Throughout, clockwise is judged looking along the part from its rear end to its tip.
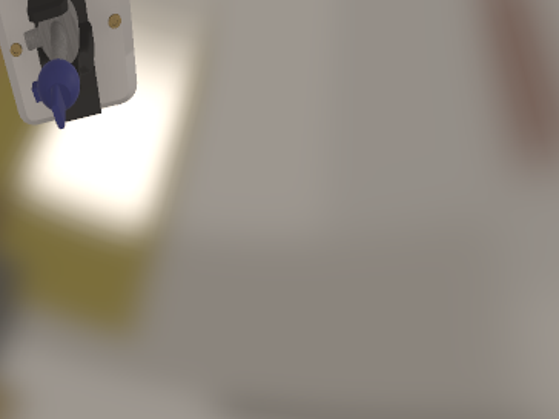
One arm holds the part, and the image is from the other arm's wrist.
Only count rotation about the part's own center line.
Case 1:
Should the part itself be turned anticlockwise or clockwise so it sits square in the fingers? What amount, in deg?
Anticlockwise, 6°
